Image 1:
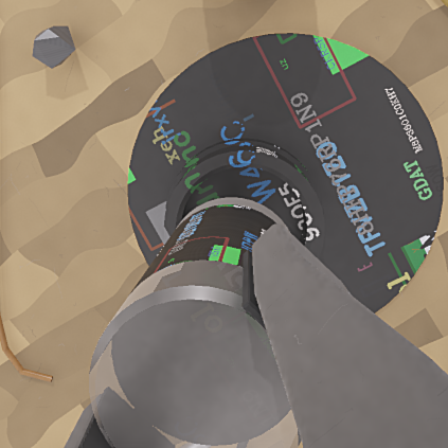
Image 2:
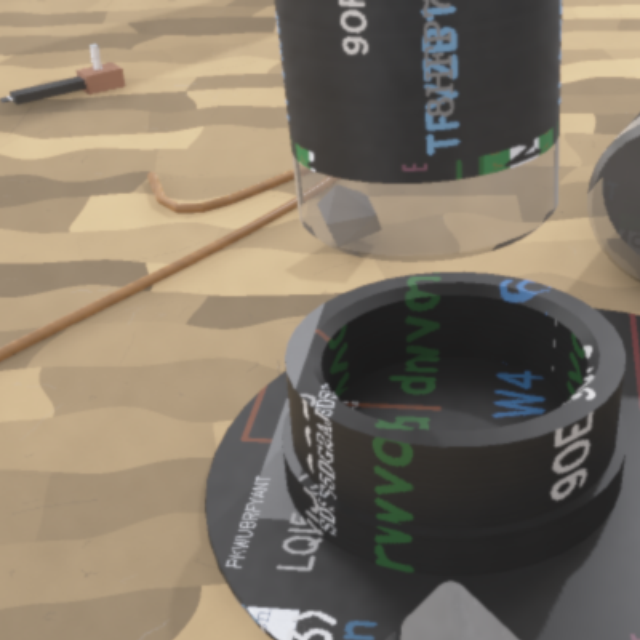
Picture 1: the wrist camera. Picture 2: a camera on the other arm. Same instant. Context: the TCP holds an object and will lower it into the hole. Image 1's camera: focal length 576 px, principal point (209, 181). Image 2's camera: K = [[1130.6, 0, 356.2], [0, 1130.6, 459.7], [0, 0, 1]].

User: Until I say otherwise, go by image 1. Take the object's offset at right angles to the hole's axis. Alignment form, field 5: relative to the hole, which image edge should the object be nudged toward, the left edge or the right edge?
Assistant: Right edge
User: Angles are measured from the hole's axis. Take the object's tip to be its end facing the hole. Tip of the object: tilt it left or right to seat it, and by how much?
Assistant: Left by 3°
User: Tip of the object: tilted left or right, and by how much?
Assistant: Right by 3°
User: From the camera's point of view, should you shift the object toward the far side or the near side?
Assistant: The near side
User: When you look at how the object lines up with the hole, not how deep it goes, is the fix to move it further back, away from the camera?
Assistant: No
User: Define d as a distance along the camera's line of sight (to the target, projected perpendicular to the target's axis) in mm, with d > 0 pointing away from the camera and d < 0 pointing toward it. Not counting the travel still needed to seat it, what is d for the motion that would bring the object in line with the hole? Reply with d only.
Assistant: -2.9
